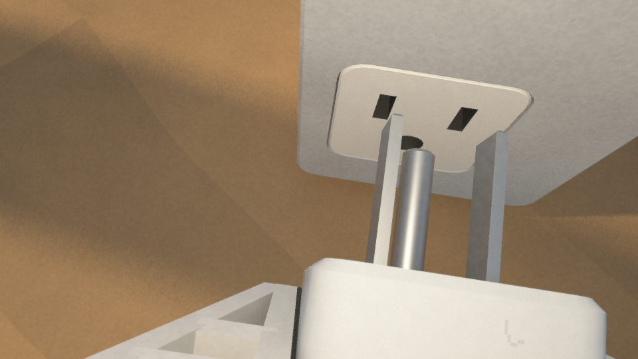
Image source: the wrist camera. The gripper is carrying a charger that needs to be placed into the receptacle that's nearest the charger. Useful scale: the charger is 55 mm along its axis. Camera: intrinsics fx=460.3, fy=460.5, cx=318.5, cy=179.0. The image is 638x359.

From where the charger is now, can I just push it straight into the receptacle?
Not yet. Tilt the charger's rear end 9.1 deg closer to the camera, pivoting on its leading end. Move the charger 2.5 mm left and 13.5 mm farther from the camera. Then slide it straight in.
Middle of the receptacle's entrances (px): (414, 128)
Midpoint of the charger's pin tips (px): (430, 141)
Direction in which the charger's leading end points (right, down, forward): [0.15, -0.97, 0.21]
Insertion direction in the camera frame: [0.15, -0.92, 0.36]
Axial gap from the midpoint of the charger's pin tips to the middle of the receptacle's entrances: 9.3 mm
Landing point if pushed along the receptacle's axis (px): (434, 83)
